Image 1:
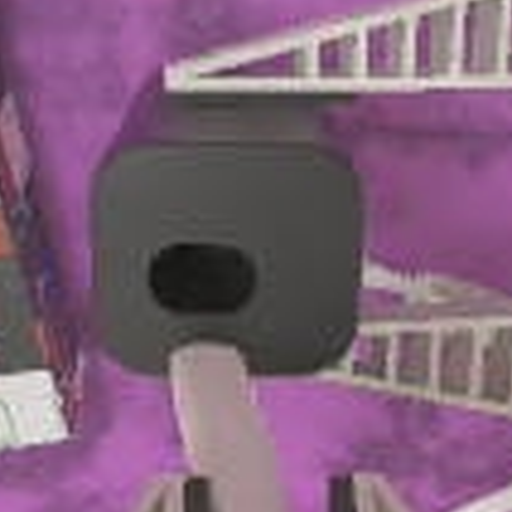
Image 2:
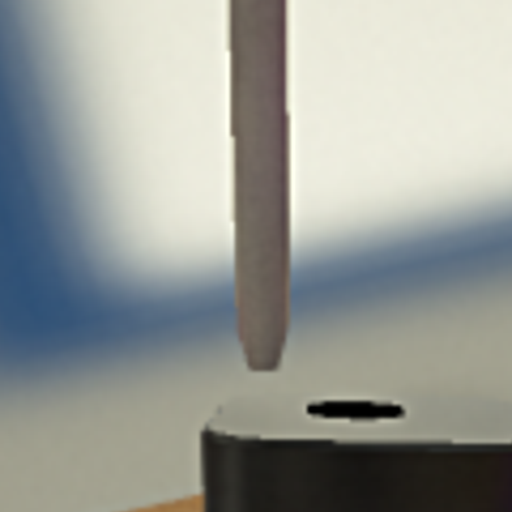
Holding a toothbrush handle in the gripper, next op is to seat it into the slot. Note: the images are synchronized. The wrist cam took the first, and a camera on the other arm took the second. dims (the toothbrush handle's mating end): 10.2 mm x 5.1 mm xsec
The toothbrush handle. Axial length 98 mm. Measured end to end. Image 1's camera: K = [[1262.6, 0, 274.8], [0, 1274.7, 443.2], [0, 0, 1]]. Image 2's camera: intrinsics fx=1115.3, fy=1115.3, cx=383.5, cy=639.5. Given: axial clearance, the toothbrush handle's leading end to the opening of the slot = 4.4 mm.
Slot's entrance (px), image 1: (202, 279)
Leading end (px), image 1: (203, 355)
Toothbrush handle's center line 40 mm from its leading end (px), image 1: (236, 474)
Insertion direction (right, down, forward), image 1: [-0.03, -0.39, 0.92]
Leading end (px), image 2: (264, 365)
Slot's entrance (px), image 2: (355, 409)
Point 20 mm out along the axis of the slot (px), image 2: (358, 204)
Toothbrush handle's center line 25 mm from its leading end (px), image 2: (260, 93)
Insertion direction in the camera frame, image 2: [-0.02, 0.95, 0.32]
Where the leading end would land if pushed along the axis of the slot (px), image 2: (264, 408)
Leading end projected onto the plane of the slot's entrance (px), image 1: (203, 344)
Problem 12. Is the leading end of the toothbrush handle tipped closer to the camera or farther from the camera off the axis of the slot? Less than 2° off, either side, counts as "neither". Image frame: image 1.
neither
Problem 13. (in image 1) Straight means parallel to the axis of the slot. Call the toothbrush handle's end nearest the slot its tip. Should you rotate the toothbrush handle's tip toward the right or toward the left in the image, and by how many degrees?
Toward the right, 7°
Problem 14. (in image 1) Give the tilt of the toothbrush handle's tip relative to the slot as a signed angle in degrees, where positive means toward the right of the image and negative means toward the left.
-7°
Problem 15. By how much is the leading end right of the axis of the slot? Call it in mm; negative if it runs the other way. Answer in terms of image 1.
1
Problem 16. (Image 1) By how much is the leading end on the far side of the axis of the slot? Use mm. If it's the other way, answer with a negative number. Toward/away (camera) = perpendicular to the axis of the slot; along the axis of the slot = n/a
9
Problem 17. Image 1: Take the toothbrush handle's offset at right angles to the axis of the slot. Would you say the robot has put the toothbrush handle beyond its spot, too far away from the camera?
Yes
